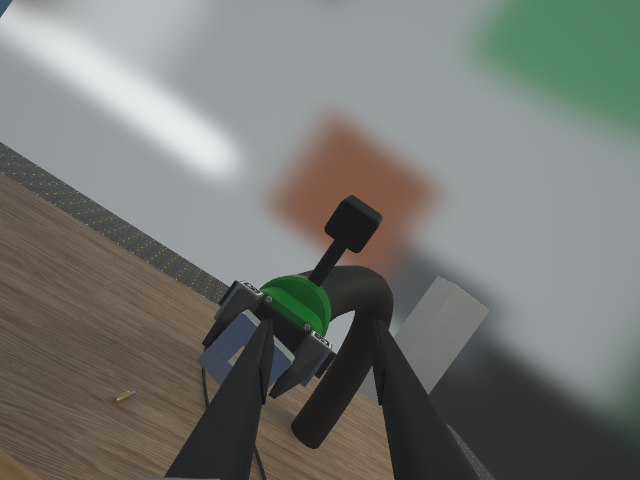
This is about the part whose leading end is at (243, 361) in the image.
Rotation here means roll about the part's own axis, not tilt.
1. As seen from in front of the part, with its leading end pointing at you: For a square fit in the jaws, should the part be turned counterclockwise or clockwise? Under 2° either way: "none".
Counterclockwise
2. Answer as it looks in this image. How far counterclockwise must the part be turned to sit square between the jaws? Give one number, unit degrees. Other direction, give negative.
+9
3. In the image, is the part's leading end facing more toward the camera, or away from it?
Toward
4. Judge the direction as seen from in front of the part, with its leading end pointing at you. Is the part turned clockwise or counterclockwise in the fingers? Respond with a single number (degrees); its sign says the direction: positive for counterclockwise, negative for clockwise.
-9
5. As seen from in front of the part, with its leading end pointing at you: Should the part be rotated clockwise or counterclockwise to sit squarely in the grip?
Counterclockwise
